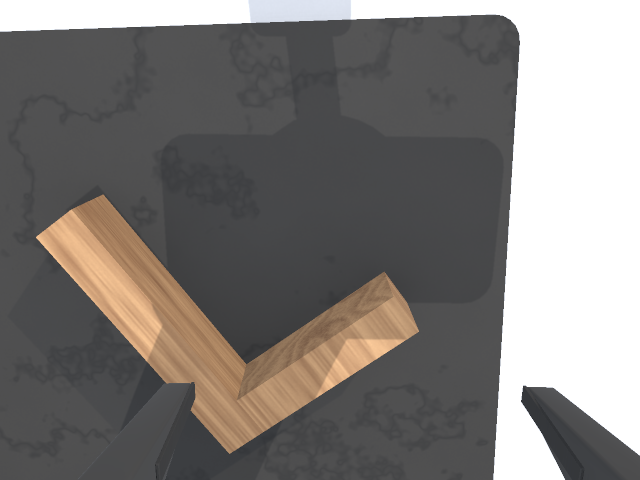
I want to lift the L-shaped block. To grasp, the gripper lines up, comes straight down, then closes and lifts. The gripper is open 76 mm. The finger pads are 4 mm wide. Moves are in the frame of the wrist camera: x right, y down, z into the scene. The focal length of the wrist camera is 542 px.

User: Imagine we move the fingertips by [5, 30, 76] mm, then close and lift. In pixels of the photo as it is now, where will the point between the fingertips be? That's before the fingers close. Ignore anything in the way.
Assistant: [357, 414]

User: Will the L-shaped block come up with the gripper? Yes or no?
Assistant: No
